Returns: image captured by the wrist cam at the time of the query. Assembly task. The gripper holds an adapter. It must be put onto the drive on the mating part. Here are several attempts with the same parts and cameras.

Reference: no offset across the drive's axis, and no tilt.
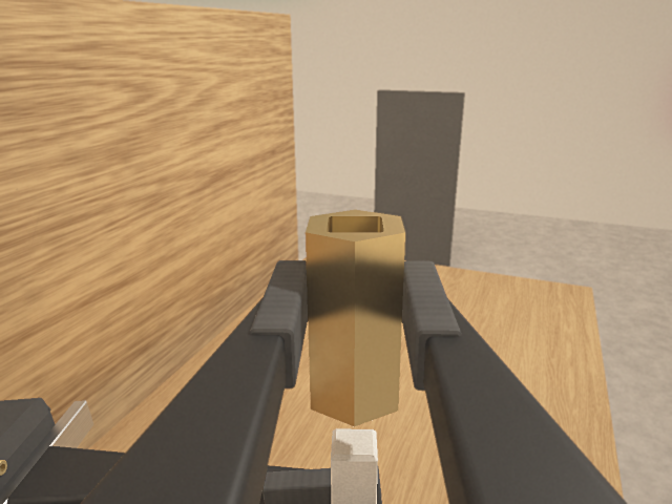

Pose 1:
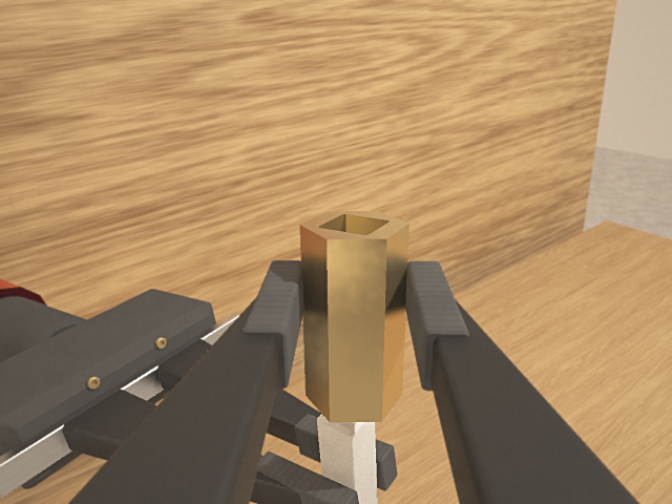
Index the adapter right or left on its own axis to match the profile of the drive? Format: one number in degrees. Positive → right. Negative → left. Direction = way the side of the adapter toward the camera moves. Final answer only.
-6.7
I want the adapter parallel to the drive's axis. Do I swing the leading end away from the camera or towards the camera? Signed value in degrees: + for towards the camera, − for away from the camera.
-4.2
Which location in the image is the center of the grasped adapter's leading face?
(353, 395)

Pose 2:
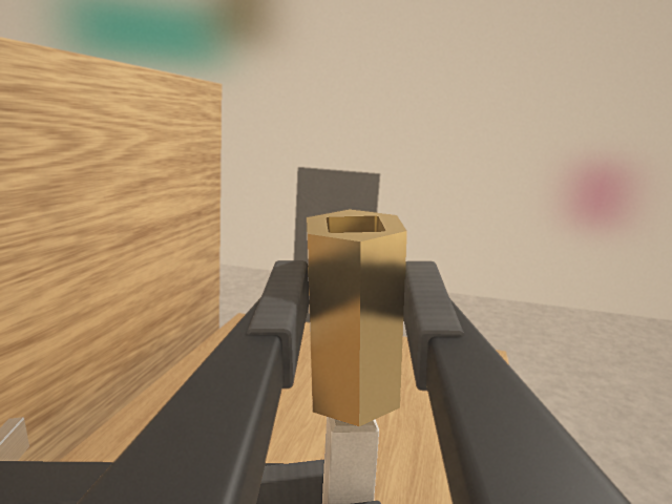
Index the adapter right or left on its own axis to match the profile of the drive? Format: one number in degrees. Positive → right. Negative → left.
2.7
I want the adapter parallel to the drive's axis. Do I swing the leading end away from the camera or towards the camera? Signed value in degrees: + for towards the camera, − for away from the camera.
8.9
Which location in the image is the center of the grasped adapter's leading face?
(354, 395)

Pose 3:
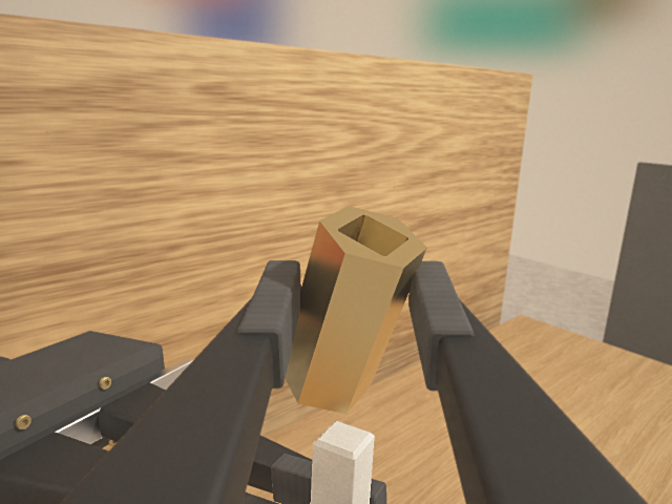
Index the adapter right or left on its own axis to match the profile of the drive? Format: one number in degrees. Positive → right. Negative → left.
1.6
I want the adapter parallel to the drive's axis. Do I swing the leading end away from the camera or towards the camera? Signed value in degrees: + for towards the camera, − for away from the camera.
17.7
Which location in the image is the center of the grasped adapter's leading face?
(324, 378)

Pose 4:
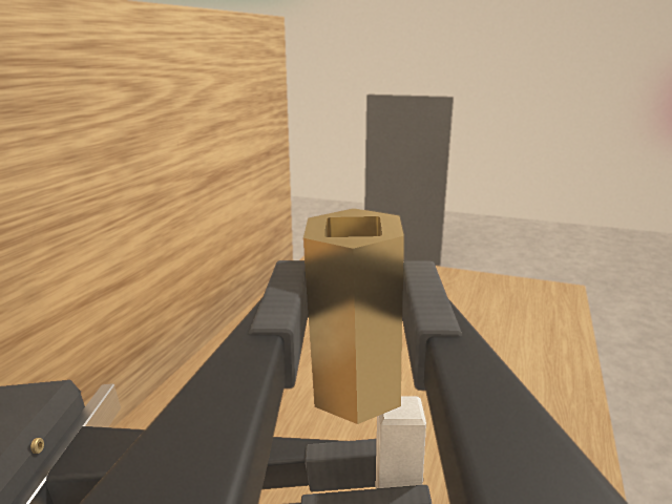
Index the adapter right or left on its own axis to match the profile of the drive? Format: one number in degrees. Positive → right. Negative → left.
1.4
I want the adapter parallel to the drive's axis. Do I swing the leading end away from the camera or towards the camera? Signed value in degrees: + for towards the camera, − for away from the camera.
4.6
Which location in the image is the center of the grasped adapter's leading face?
(357, 391)

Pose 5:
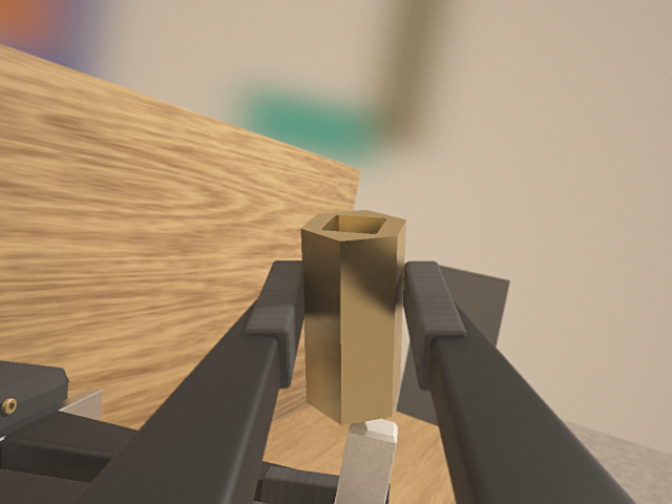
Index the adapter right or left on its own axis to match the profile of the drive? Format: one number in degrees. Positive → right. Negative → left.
6.3
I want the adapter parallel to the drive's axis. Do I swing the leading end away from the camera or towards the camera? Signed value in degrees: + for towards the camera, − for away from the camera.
18.7
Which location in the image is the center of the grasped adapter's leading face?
(354, 395)
